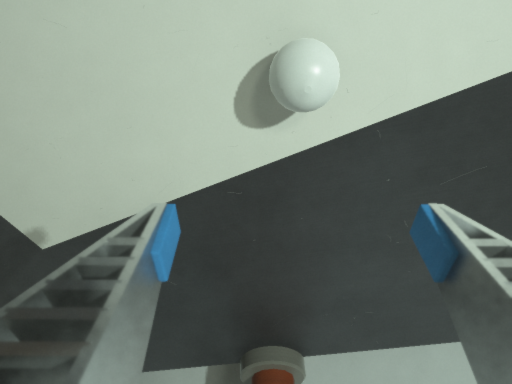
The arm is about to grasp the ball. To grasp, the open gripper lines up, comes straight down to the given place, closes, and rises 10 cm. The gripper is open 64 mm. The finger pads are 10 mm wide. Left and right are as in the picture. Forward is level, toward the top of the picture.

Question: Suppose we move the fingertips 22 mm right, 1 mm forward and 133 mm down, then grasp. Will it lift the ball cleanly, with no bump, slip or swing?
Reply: Yes

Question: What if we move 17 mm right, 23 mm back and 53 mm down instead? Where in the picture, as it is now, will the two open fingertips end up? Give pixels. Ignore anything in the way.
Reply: (248, 176) and (393, 176)

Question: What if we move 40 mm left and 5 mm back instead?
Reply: (40, 229) and (267, 230)
